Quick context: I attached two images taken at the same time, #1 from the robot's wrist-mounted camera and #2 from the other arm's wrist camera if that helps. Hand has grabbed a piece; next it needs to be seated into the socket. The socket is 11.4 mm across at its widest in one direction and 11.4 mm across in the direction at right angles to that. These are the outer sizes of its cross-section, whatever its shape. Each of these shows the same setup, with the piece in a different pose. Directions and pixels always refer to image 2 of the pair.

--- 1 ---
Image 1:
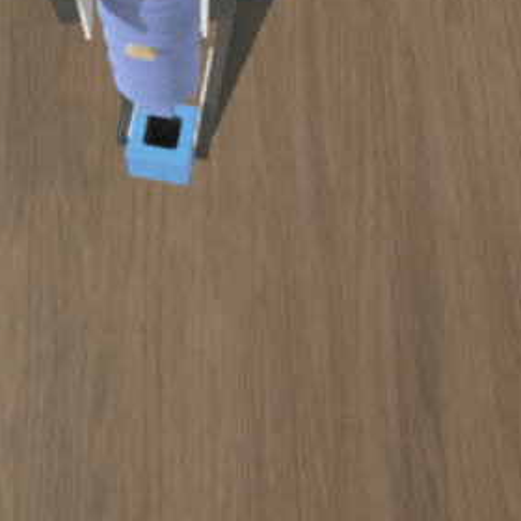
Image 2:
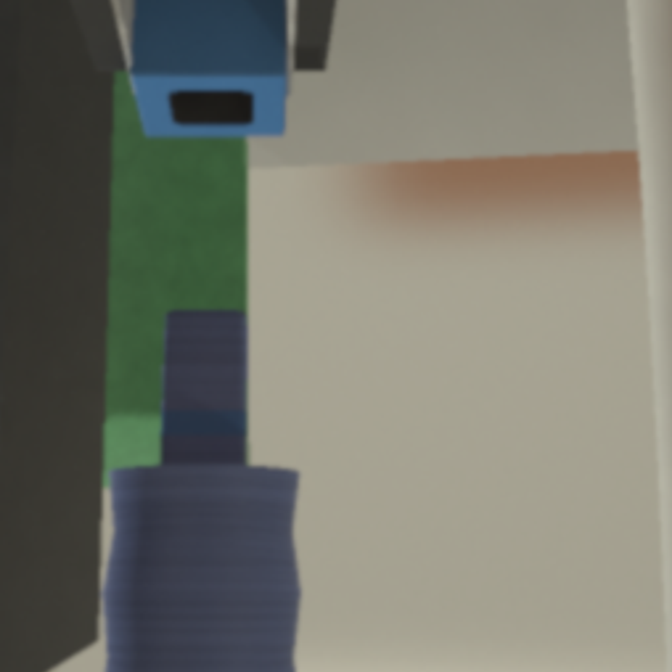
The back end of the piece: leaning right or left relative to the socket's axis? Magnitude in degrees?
0°
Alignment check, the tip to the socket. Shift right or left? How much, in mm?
0.0 mm
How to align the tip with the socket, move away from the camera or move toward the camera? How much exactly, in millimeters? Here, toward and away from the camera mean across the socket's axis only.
Toward, 0.5 mm
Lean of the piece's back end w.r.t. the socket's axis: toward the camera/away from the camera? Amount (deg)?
0°

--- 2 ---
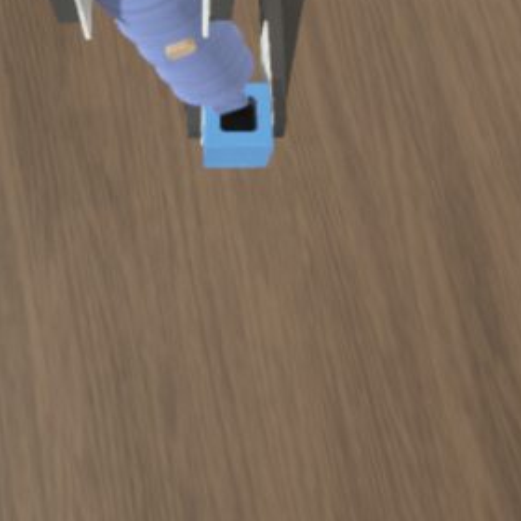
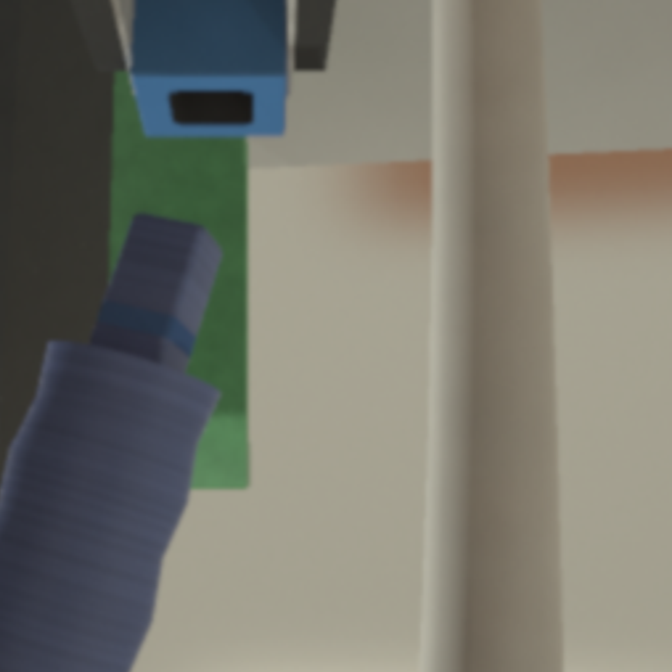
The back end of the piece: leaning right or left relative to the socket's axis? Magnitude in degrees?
Left, 16°
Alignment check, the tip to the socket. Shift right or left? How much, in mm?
Right, 3.9 mm
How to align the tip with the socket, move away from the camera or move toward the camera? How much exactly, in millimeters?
Toward, 0.9 mm
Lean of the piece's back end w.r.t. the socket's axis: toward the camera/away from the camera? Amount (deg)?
Away, 2°

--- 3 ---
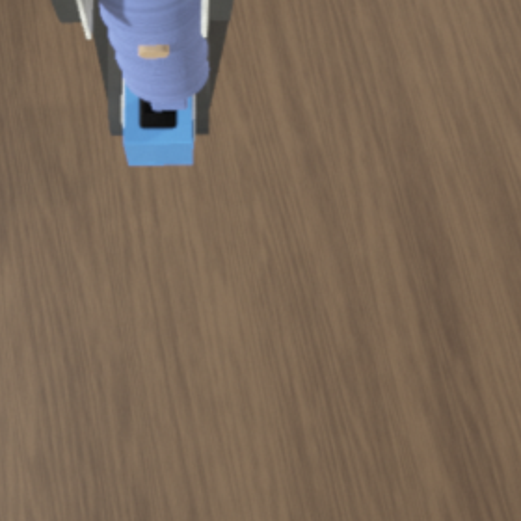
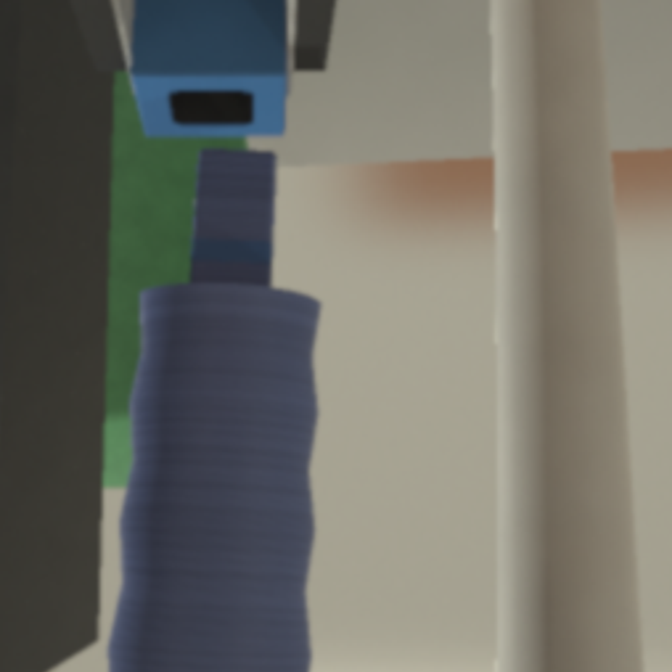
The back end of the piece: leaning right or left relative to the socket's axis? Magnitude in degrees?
Left, 3°
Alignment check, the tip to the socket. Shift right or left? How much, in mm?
Left, 3.7 mm
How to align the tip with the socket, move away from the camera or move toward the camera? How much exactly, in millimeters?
Away, 2.1 mm
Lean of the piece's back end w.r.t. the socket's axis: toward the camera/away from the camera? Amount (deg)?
Away, 2°

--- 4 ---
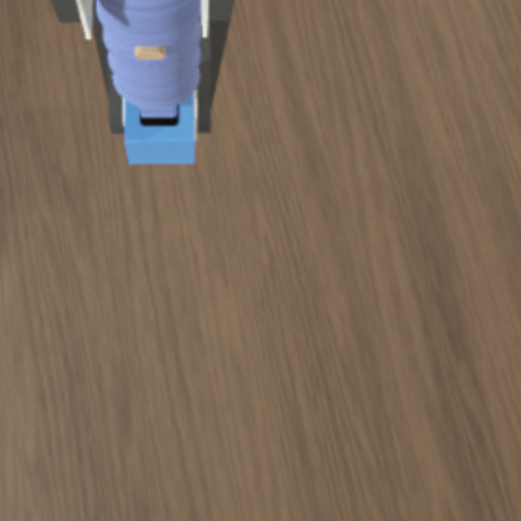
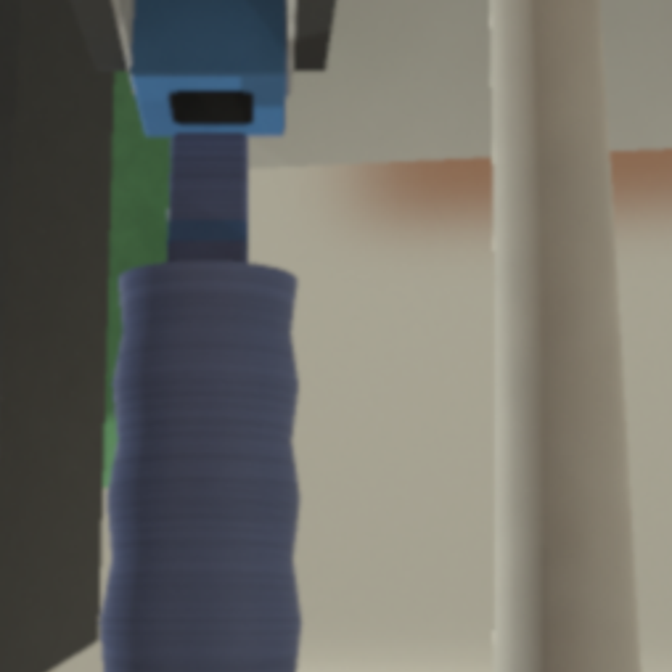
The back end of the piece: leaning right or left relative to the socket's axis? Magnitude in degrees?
0°
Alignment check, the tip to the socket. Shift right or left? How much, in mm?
0.0 mm
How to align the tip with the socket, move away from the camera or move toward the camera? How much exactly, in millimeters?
0.0 mm
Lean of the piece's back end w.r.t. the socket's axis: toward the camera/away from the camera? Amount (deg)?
0°

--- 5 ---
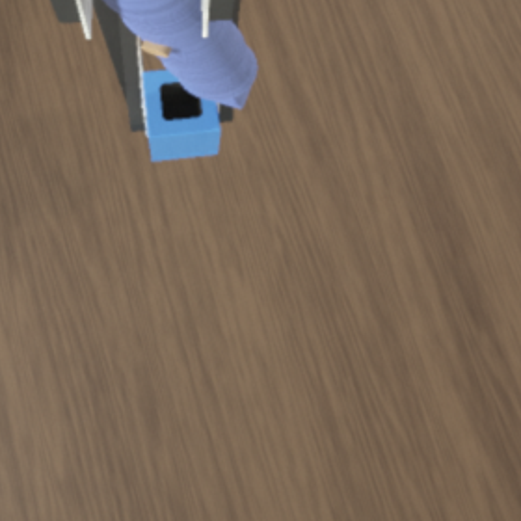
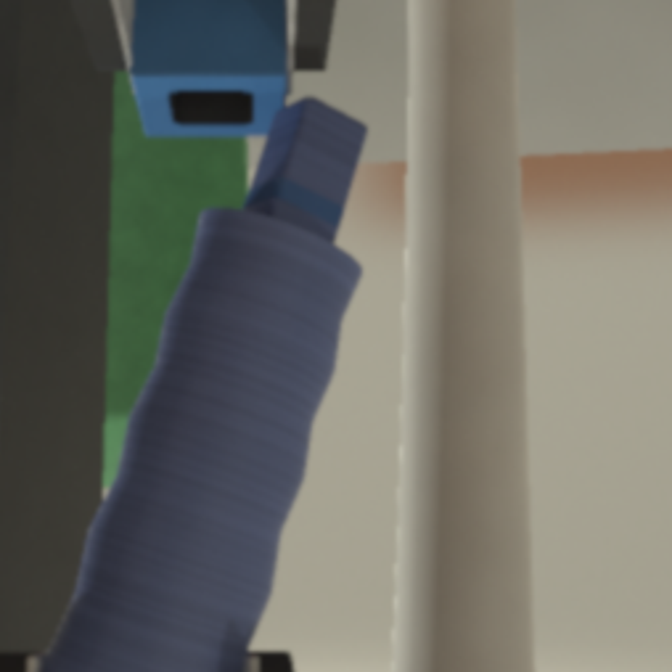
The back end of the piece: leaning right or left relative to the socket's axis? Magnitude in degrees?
Left, 17°
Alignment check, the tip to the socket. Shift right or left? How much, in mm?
Left, 14.8 mm
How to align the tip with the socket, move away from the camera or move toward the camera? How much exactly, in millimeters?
Away, 1.0 mm
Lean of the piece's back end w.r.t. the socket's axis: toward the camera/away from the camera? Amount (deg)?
0°

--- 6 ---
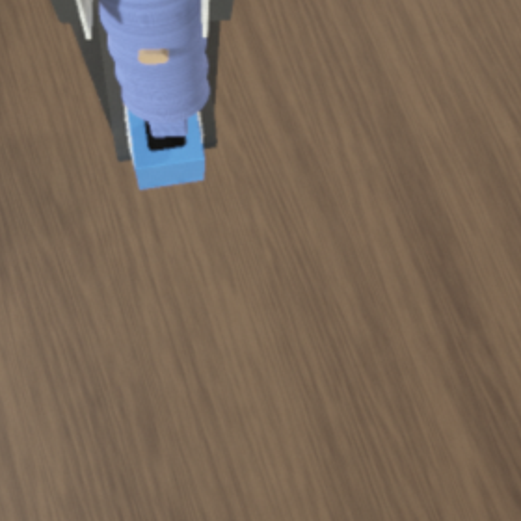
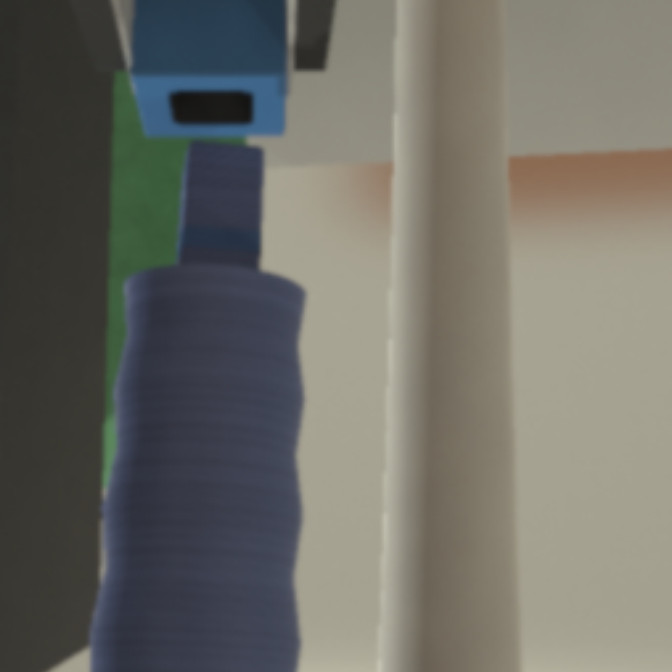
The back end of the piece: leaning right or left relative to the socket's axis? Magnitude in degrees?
Left, 2°
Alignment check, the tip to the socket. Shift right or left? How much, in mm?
Left, 1.7 mm
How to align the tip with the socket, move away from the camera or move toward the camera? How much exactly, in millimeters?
Away, 0.4 mm
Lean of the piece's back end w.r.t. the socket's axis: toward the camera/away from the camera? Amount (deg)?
Toward, 5°
